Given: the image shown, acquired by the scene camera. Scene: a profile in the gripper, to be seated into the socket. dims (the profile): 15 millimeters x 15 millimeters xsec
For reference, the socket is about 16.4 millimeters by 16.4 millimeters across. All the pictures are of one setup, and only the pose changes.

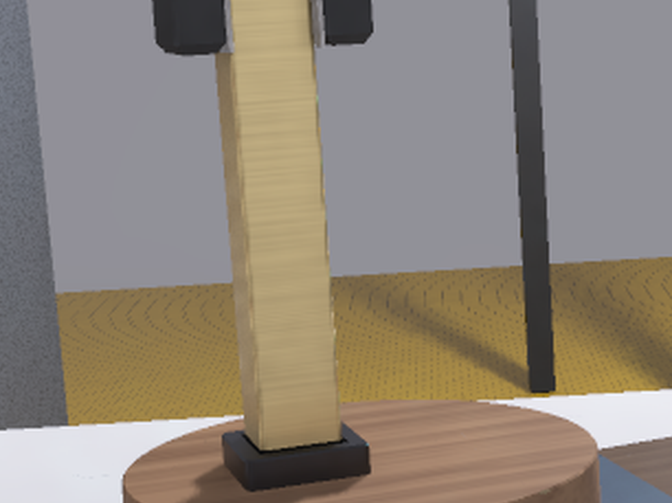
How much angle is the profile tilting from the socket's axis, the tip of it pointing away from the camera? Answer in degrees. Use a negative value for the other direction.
0

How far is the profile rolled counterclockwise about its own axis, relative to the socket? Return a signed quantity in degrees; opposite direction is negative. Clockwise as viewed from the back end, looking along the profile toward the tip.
0

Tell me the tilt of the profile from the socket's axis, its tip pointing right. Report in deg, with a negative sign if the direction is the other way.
0

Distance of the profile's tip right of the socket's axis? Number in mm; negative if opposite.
0
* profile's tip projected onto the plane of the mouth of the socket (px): (293, 438)

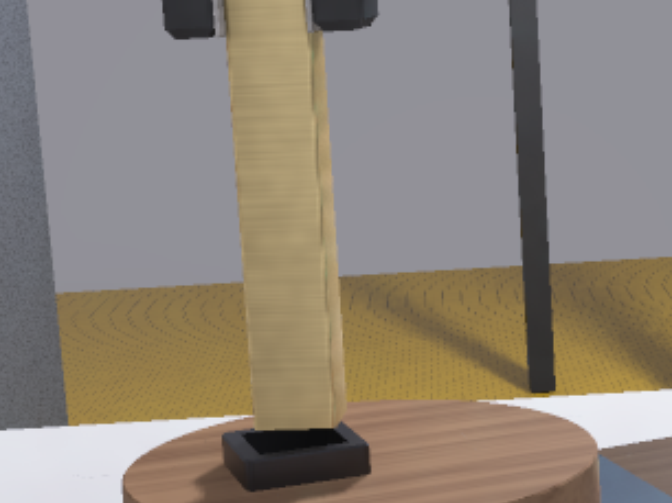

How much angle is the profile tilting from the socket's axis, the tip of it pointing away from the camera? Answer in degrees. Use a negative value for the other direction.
-1

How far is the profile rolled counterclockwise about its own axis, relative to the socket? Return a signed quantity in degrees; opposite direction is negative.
-23

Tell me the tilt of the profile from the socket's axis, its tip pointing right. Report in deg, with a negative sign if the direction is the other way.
0

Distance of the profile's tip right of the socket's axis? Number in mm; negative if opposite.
2
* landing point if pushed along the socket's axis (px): (302, 434)

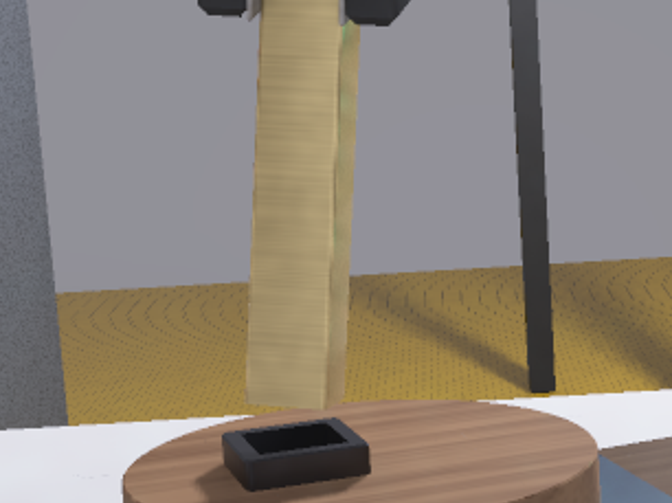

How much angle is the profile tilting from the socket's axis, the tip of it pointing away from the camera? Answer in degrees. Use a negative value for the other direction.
-4

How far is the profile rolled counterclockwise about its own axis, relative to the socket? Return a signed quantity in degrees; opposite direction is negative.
-28

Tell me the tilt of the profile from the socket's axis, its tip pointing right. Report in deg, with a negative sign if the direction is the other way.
-7

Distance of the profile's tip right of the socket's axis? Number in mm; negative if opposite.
1
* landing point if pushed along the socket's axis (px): (298, 440)

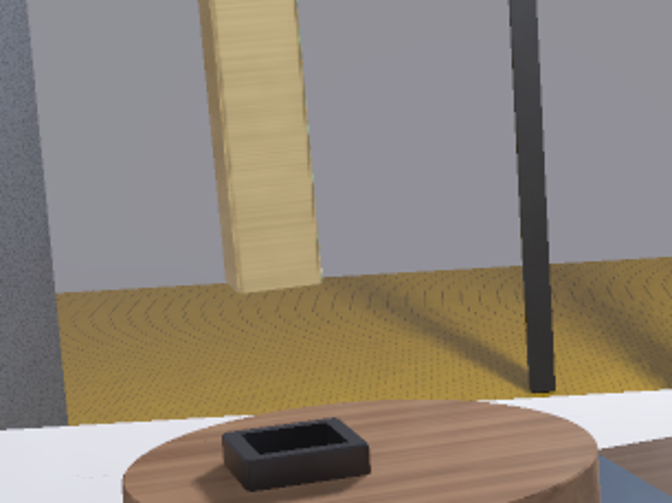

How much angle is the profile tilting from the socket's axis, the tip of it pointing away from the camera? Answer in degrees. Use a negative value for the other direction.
0

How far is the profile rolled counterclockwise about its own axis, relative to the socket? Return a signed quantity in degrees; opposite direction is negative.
-2

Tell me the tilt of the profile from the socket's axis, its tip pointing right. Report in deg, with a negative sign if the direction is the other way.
1

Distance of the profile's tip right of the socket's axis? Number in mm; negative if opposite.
-2
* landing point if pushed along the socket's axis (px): (285, 441)
